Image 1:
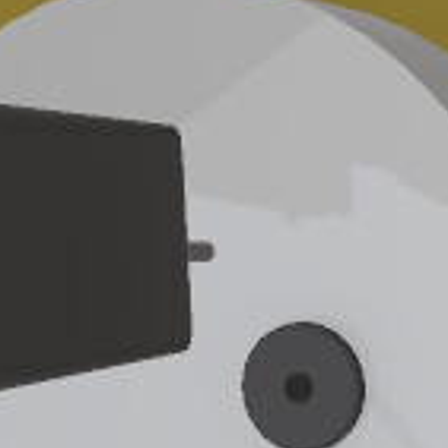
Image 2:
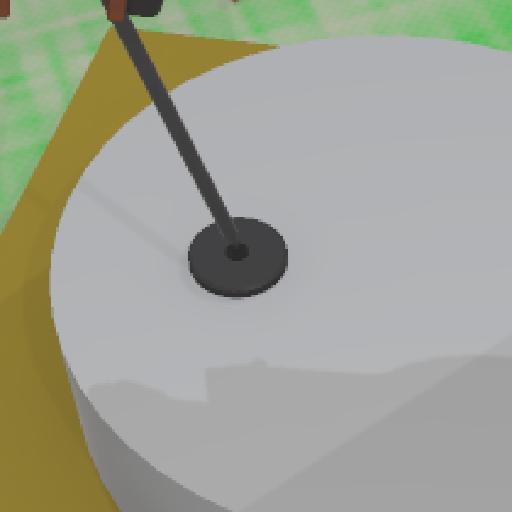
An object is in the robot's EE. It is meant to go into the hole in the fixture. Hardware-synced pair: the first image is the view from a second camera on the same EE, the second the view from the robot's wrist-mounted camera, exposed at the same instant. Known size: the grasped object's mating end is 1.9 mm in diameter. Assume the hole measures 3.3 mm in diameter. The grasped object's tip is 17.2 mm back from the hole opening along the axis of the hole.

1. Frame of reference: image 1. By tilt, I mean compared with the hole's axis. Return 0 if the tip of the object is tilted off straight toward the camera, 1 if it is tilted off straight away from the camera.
1
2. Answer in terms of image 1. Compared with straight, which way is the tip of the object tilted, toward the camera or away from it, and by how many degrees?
Away from the camera, 13°
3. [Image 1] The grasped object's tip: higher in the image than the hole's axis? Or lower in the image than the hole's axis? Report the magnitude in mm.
Higher, 14.2 mm
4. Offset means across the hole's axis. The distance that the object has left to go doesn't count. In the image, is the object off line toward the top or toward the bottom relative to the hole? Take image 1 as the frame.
Toward the top
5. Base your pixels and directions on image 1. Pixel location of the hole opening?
(298,388)
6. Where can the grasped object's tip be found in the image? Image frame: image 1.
(213,252)
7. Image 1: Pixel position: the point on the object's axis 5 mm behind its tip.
(198,251)
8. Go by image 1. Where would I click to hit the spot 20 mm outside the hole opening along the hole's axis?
(203,406)
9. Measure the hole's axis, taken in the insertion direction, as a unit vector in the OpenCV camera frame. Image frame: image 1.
[0.43, 0.04, 0.90]
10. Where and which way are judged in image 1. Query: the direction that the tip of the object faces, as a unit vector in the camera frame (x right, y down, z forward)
[0.21, 0.06, 0.98]
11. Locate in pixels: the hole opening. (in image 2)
(236,251)
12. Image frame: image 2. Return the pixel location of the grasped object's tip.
(236,246)
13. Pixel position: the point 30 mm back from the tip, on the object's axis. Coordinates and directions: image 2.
(150,77)
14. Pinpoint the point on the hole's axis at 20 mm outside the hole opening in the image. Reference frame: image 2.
(223,147)
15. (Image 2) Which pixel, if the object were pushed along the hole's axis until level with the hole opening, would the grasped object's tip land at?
(248,335)
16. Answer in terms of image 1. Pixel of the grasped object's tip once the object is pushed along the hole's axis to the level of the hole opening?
(293,249)
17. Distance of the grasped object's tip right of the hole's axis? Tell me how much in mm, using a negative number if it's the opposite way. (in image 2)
+0.1
